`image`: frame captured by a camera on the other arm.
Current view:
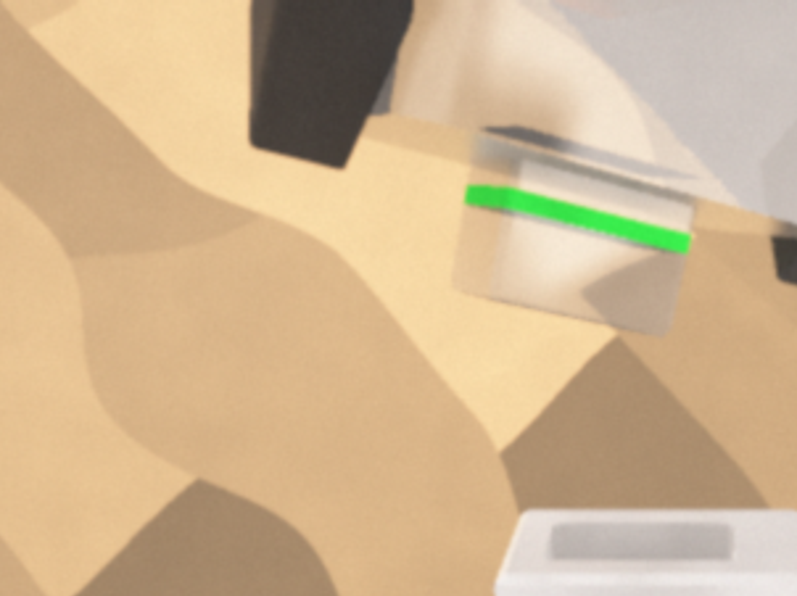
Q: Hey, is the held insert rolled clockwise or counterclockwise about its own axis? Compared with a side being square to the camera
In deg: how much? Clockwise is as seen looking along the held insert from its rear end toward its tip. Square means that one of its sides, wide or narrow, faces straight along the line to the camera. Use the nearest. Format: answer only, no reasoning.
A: Counterclockwise, 22°

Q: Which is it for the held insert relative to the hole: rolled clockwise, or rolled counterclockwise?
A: Counterclockwise

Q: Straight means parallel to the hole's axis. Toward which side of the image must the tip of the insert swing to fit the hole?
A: Right

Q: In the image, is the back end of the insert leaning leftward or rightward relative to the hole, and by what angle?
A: Rightward, 13°

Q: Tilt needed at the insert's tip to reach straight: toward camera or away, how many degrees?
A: Away, 7°

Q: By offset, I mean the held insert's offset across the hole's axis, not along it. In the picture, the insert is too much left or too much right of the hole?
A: Too much left

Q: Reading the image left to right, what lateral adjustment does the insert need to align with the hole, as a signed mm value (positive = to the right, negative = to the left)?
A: +9 mm
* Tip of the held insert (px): x=559, y=313
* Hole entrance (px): x=641, y=540
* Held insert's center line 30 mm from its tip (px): x=615, y=22
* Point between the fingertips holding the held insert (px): x=574, y=164
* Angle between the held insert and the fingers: 53°
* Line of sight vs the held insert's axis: 89°
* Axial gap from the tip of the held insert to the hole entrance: 26 mm
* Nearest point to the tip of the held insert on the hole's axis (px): x=639, y=314
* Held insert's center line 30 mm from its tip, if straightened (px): x=549, y=8
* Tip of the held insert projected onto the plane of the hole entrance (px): x=565, y=539
